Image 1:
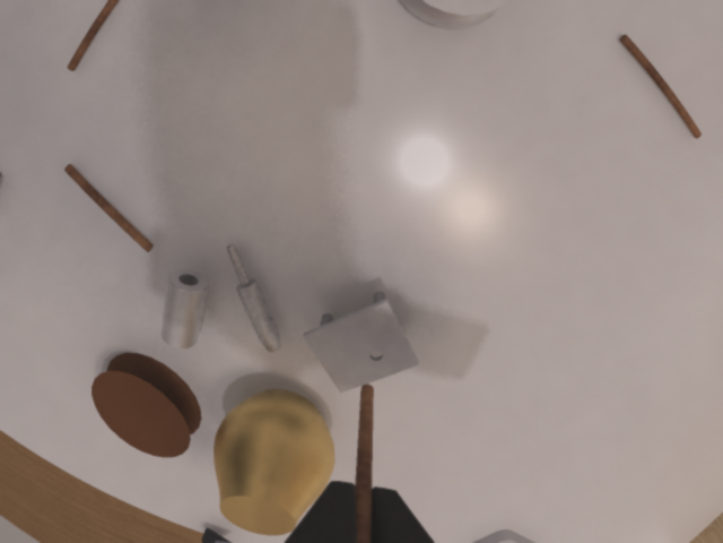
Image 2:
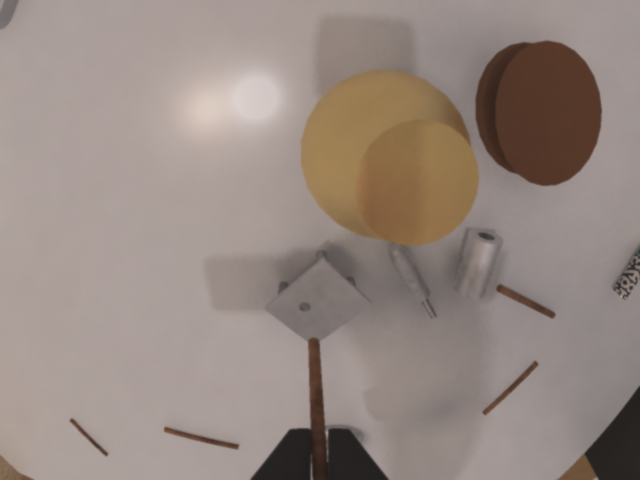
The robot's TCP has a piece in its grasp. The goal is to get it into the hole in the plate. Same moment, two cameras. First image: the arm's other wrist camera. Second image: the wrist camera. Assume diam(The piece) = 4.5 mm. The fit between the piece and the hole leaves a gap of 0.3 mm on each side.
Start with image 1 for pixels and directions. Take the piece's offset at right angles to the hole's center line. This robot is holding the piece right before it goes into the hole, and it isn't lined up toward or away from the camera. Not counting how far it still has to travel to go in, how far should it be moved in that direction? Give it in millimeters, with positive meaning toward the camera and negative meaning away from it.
-1.3 mm

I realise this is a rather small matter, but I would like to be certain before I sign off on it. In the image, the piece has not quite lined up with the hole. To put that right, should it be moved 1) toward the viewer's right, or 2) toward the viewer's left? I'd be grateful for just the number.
1

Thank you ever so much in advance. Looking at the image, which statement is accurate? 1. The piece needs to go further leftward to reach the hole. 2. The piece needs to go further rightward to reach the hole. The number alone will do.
2

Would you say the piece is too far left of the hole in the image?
Yes
